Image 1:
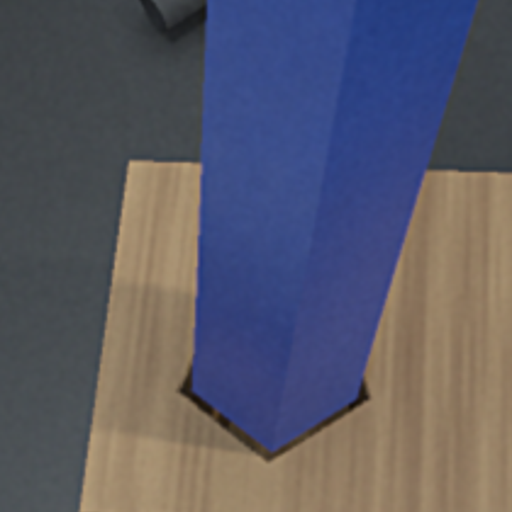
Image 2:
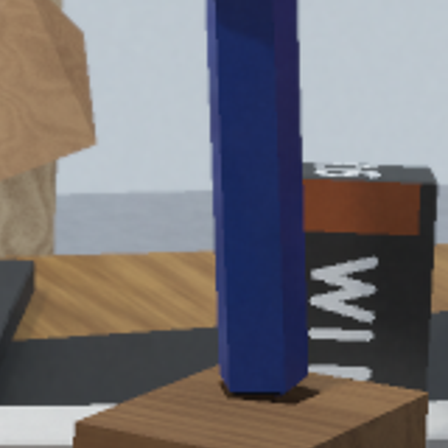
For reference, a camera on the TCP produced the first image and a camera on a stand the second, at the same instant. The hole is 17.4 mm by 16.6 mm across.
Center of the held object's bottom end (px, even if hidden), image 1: (274, 372)
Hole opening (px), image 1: (275, 365)
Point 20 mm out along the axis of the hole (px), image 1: (260, 269)
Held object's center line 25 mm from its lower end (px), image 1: (294, 257)
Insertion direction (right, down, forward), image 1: [0.04, 0.51, 0.86]
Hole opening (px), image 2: (268, 390)
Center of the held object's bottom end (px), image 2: (262, 383)
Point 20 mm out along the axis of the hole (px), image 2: (273, 273)
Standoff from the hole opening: 1.0 mm
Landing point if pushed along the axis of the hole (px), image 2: (261, 389)
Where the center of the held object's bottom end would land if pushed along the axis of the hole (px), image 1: (275, 377)
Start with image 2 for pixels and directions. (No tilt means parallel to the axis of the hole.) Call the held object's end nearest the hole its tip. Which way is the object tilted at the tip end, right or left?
Right
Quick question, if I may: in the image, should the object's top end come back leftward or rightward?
It should come back 4° rightward.
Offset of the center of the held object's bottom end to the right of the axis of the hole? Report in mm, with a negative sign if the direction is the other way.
-1.0
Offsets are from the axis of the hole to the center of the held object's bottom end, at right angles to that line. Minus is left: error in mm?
-1.0 mm
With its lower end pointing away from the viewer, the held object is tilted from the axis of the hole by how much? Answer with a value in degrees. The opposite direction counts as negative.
+6
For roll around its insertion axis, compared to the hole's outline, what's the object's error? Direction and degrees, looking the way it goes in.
Counterclockwise 2°
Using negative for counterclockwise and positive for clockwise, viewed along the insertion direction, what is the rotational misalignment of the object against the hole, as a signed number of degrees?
-2°
